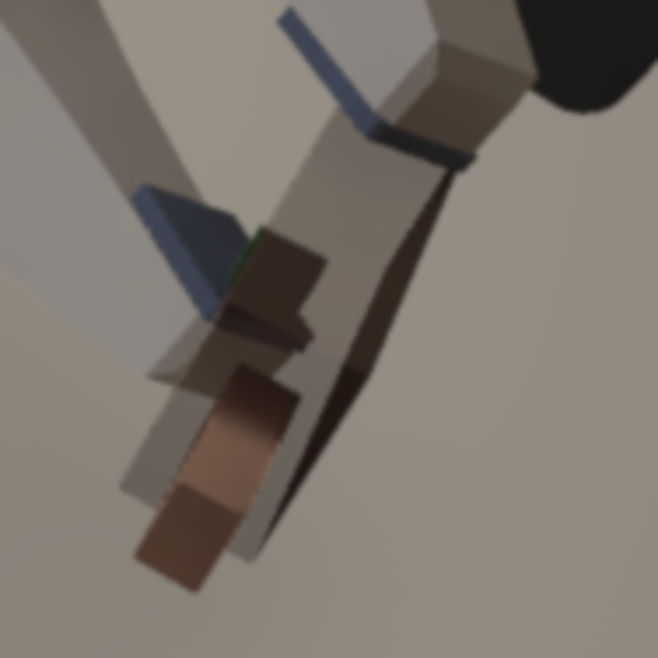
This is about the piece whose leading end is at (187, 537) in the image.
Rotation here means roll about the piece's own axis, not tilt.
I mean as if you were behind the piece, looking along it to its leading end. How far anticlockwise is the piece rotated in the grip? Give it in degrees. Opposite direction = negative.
-9
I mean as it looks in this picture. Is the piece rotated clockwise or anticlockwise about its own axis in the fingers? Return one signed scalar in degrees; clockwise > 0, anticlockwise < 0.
-9
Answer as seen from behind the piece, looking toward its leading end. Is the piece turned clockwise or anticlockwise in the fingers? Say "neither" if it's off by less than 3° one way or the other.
Clockwise
